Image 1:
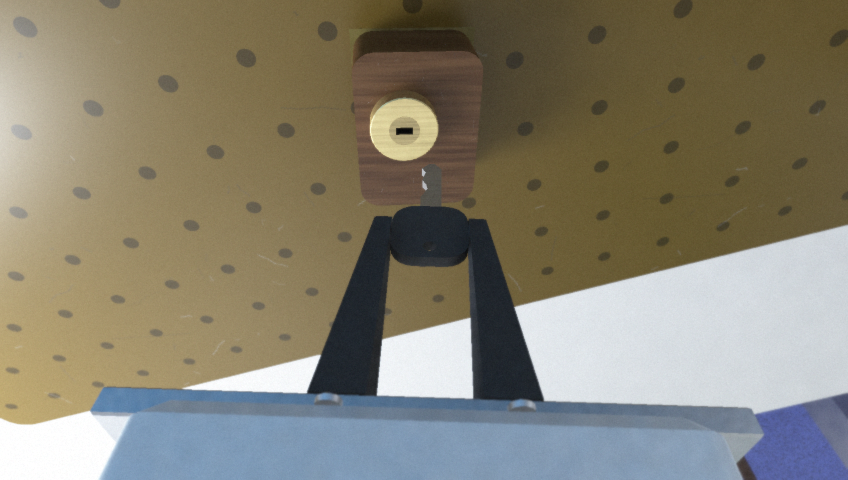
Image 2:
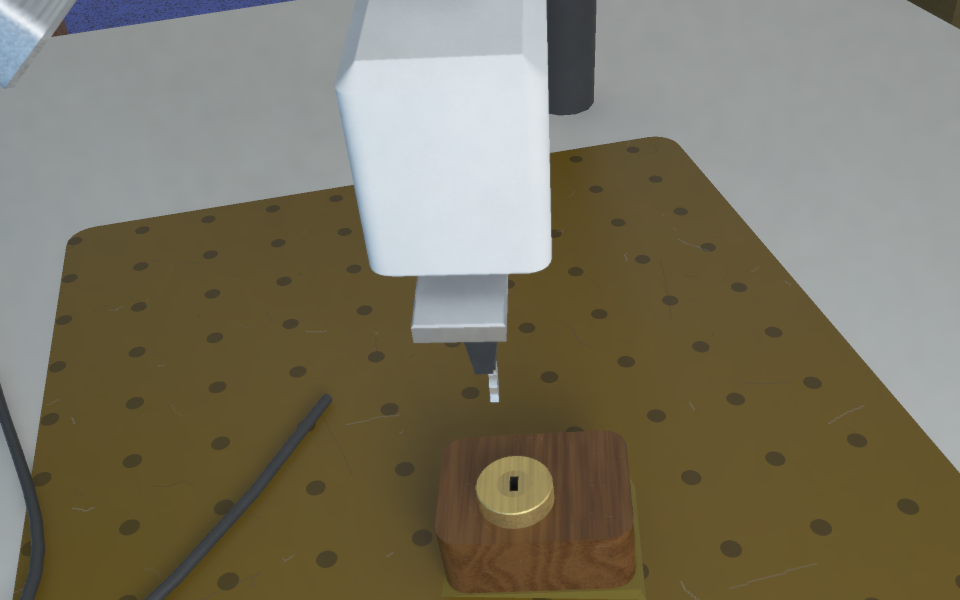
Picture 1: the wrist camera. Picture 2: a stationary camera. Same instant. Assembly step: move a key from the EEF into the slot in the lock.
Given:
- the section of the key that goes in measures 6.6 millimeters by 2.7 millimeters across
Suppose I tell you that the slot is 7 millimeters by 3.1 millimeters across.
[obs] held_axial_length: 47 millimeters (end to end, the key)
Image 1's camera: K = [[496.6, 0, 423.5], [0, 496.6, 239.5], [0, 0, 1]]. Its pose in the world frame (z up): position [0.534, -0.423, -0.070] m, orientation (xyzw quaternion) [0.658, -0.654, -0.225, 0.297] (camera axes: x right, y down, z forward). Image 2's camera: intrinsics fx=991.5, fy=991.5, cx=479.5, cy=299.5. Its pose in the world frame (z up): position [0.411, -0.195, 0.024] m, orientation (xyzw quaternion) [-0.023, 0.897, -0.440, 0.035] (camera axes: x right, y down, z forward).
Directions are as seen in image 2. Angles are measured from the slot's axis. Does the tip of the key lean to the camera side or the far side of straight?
It leans to the far side, by 7°.
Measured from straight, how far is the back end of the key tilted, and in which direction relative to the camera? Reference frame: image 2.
7°, toward the camera
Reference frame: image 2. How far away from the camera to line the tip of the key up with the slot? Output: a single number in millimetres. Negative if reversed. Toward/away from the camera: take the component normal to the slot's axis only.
-7.7
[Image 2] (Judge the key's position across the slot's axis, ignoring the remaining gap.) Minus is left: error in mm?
-1.9 mm
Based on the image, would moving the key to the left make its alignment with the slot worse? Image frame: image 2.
Yes
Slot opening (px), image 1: (404, 131)
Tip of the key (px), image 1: (431, 167)
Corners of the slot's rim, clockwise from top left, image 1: (395, 127), (413, 127), (413, 134), (396, 134)
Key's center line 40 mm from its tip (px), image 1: (429, 244)
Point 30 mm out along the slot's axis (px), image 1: (409, 168)
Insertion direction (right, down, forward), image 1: [-0.09, -0.62, 0.78]
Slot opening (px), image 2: (513, 483)
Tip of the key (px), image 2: (495, 400)
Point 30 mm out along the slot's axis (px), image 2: (504, 424)
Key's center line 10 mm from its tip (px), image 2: (493, 381)
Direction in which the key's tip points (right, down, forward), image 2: [0.07, 0.71, 0.70]
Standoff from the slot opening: 34.7 mm
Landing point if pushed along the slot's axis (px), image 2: (506, 468)
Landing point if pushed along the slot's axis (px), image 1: (422, 123)
